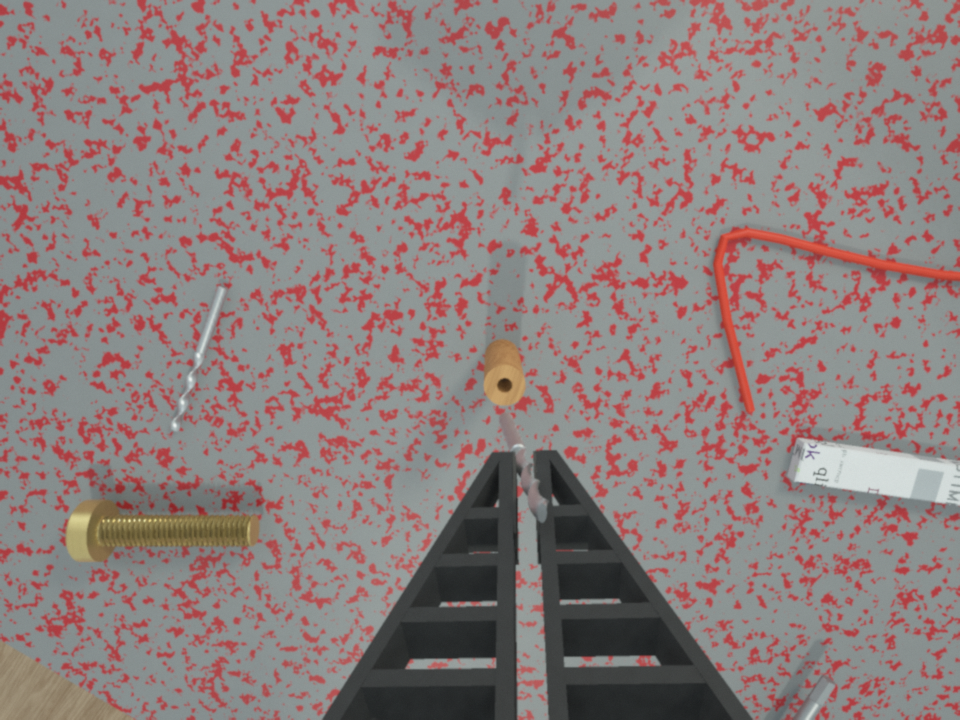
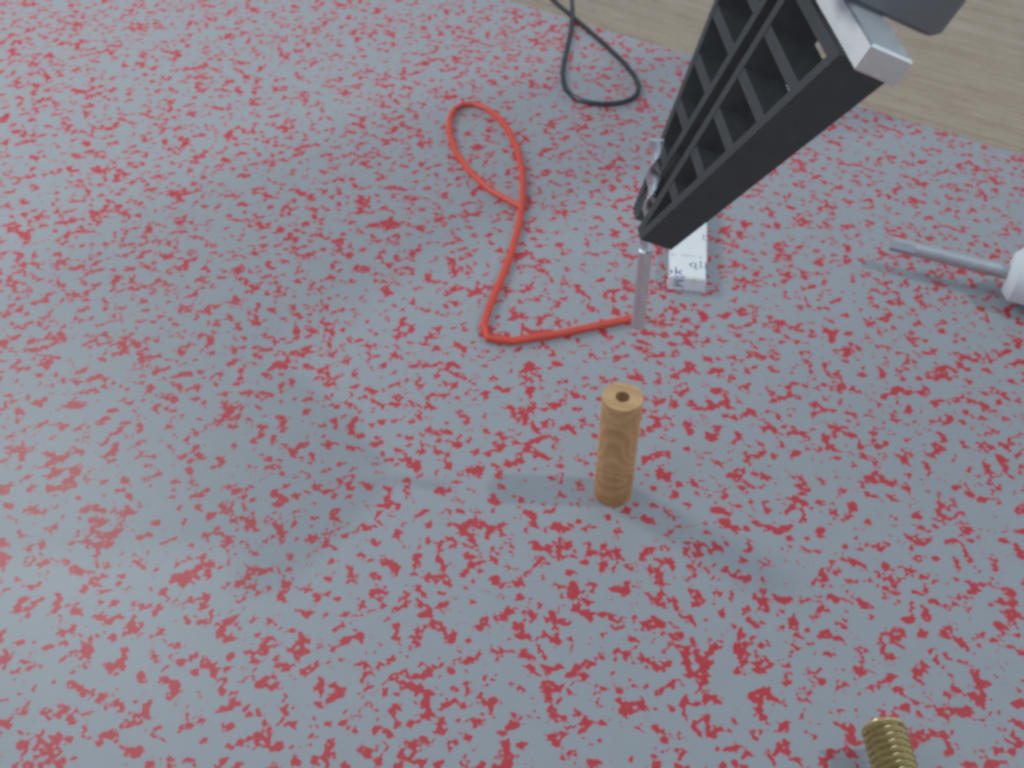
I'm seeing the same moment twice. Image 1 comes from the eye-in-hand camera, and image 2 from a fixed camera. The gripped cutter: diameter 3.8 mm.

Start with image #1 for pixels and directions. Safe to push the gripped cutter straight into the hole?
No. Swing the gripped cutter's rear end 5.2° left, pivoting on its leading end. Move the gripped cutter 2 mm toward the top of the picture. Then guide it straight in.
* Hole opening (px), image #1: [504, 385]
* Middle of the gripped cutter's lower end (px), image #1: [505, 418]
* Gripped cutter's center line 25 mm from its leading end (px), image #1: [517, 450]
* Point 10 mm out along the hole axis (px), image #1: [505, 393]
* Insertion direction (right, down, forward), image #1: [0.01, -0.21, 0.98]
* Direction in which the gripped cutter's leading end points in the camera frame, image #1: [-0.08, -0.21, 0.97]
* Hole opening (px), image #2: [622, 396]
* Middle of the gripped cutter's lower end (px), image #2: [637, 327]
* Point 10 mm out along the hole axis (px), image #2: [625, 372]
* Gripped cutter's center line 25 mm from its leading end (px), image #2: [645, 253]
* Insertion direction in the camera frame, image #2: [0.00, 0.73, 0.68]
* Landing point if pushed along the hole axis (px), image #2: [629, 397]
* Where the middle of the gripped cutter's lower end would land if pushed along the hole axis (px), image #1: [503, 392]
